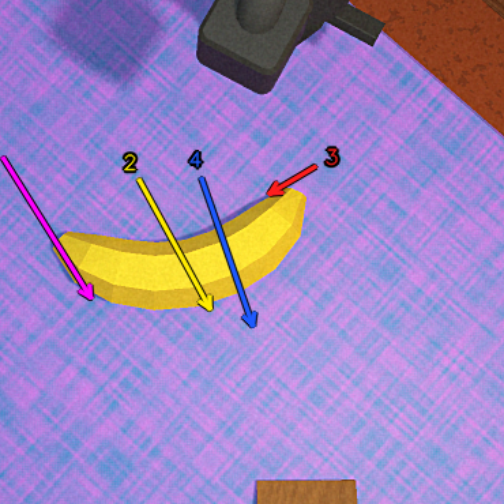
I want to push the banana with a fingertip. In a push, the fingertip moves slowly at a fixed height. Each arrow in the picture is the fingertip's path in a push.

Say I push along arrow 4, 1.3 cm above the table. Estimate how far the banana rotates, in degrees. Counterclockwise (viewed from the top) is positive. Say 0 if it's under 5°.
-56
